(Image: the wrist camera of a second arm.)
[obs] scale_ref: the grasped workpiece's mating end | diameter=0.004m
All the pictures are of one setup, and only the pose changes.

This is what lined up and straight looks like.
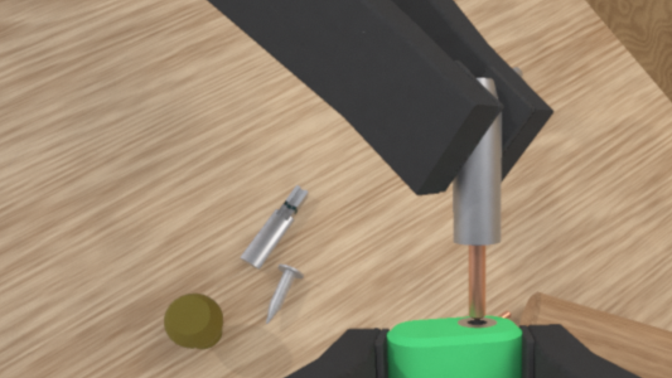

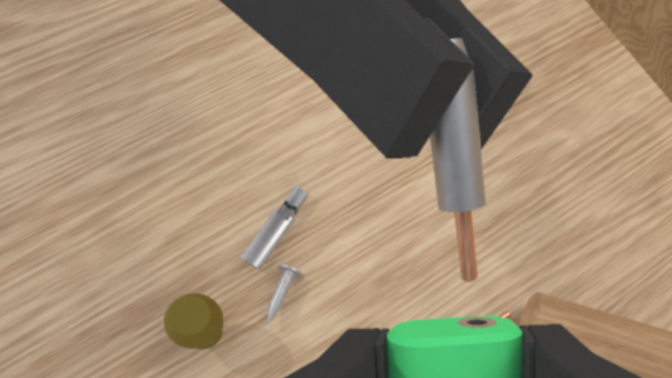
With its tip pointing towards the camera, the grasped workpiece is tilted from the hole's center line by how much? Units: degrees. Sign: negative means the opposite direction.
-8

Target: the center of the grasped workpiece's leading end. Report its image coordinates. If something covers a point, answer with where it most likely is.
(469, 280)

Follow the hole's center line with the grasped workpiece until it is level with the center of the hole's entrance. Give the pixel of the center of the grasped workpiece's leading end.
(470, 318)

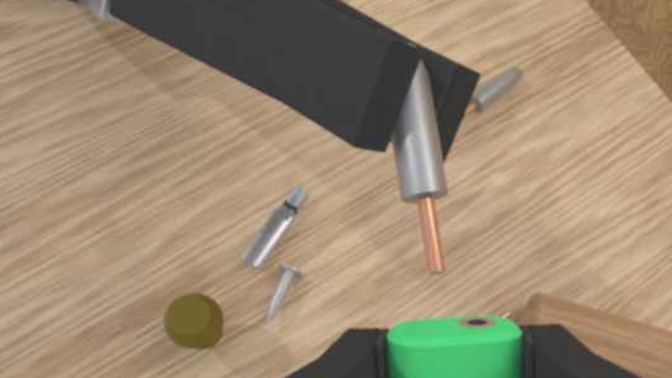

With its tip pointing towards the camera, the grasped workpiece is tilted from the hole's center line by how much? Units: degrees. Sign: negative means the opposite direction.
16

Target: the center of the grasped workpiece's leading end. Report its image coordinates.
(437, 274)

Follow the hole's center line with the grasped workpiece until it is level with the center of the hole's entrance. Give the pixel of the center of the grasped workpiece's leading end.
(438, 326)

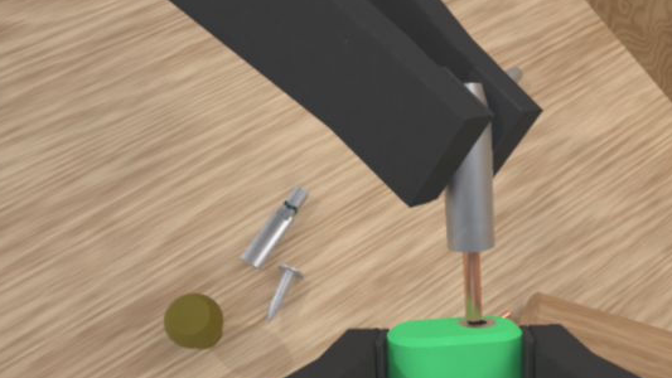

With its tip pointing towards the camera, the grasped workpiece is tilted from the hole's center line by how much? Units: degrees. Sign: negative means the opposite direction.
-5

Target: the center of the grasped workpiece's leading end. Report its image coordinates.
(474, 320)

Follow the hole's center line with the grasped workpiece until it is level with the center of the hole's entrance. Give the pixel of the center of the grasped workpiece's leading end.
(474, 321)

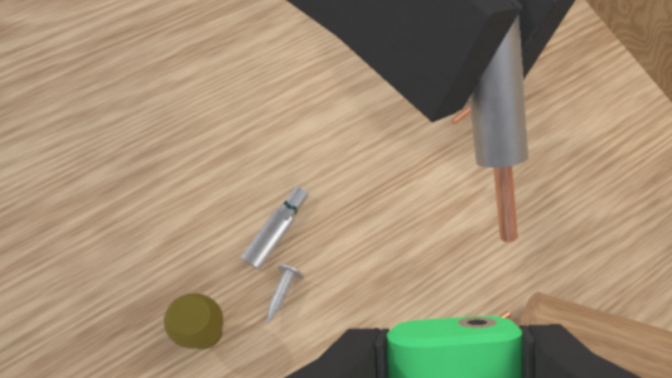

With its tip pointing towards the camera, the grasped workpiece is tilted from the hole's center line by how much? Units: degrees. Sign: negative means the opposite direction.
-14

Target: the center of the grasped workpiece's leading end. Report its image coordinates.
(509, 240)

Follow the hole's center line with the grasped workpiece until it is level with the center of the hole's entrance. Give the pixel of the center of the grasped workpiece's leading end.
(508, 328)

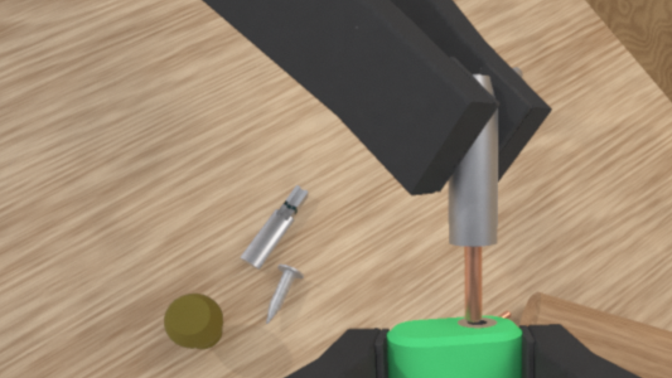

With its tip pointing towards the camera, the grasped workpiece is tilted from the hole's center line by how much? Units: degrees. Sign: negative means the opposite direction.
0

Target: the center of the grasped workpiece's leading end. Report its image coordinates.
(473, 320)

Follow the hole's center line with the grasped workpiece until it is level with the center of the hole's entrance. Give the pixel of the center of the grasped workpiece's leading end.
(473, 326)

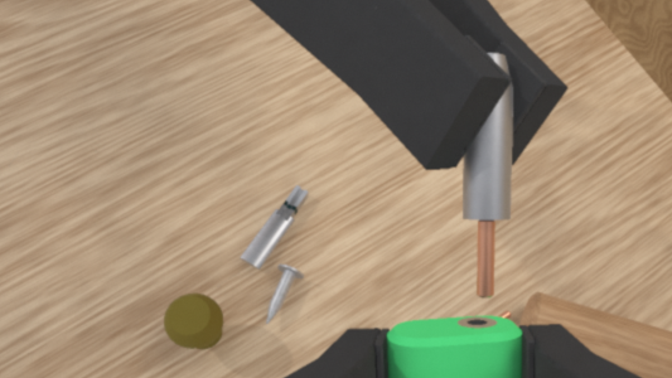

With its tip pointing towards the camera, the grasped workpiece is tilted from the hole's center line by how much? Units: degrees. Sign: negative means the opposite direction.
4

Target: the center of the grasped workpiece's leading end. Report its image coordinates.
(485, 297)

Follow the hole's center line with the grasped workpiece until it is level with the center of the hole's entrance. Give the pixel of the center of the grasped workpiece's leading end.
(485, 323)

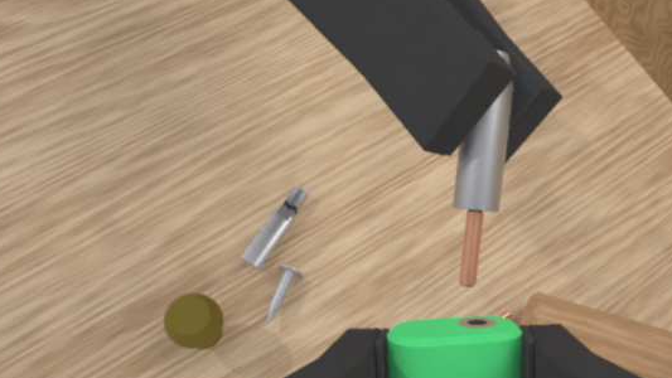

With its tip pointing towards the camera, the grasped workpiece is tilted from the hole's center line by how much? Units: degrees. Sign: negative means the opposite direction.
7

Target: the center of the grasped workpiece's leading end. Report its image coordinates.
(467, 286)

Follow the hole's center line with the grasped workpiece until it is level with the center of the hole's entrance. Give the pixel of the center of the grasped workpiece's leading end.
(467, 320)
